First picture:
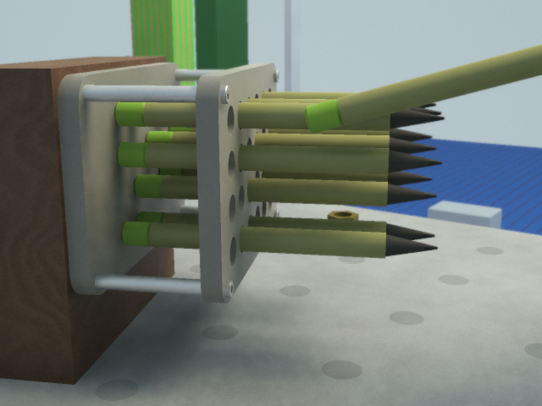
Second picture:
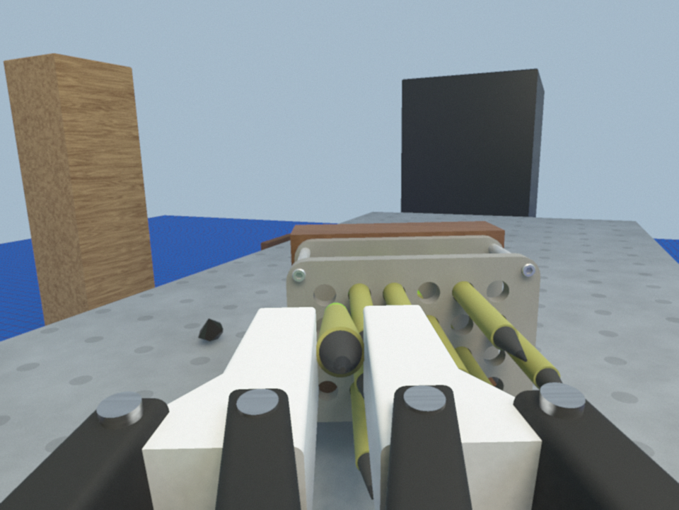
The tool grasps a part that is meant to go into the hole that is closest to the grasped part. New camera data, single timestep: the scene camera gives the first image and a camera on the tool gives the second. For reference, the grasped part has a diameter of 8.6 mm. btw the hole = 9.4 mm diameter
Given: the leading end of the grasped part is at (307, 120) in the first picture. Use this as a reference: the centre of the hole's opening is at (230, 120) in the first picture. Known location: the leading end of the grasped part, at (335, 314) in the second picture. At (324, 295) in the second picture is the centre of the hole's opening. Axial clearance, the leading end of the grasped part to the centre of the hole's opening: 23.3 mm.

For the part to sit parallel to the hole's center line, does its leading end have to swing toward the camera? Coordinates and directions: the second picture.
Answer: yes
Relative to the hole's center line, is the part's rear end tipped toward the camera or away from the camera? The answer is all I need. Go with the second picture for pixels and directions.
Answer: toward
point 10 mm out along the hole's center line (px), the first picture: (262, 121)
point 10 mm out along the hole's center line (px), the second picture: (324, 302)
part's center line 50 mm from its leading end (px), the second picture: (337, 328)
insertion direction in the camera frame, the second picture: [-0.01, -0.21, 0.98]
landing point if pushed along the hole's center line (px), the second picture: (335, 295)
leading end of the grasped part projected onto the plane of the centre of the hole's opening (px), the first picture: (234, 119)
